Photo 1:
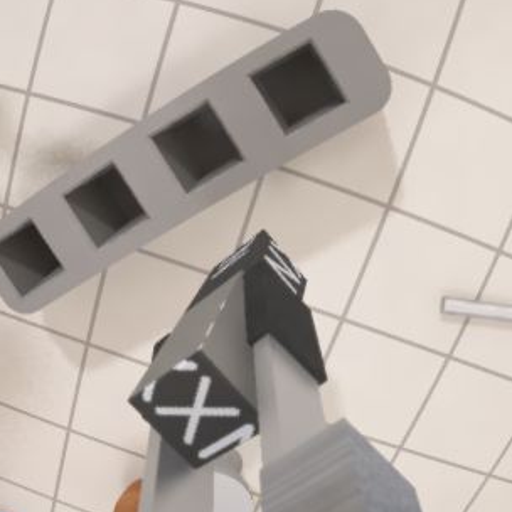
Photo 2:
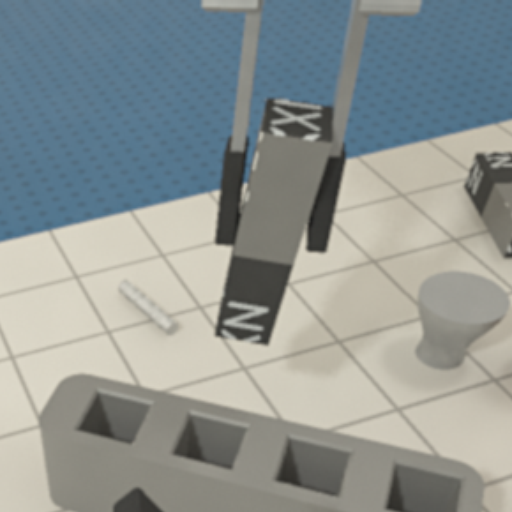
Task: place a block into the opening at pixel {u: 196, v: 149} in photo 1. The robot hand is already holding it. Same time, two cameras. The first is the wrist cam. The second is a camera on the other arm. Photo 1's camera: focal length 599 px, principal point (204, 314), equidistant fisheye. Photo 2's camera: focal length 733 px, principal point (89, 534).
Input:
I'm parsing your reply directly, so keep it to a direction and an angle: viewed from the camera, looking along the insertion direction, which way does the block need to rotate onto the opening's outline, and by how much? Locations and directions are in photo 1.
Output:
clockwise 10°
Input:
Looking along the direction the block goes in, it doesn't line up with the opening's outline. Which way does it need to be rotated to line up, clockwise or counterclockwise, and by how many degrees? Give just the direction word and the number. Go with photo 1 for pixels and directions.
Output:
clockwise 10
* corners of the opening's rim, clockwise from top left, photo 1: (149, 138), (207, 102), (243, 160), (186, 194)
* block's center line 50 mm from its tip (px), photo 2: (280, 187)
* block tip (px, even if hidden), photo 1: (260, 273)
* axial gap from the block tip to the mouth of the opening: 19.2 mm
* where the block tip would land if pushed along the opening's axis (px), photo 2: (237, 367)
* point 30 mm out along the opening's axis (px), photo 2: (218, 370)
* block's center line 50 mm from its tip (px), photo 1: (221, 361)
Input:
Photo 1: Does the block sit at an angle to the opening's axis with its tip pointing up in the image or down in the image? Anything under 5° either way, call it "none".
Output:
none
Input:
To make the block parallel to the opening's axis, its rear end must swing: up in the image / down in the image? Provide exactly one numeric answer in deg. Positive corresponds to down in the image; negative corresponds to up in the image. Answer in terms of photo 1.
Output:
-3
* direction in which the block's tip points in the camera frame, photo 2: [-0.04, 0.56, 0.83]
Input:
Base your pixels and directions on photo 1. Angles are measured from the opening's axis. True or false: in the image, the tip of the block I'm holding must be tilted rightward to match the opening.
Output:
False
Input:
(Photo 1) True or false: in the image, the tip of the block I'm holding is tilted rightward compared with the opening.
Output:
True
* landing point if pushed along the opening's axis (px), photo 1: (264, 253)
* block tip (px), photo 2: (243, 324)
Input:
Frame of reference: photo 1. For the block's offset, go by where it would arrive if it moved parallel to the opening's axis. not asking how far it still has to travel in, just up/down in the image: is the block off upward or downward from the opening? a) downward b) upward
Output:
a
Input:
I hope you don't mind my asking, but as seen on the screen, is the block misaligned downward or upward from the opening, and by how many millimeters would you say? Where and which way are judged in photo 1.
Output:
Downward, 31.4 mm
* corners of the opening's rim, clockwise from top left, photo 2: (190, 412), (248, 425), (231, 468), (172, 452)
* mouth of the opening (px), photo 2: (210, 439)
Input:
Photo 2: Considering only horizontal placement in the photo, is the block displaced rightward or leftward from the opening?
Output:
It's displaced rightward.
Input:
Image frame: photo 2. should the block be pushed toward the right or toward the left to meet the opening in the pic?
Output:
toward the left
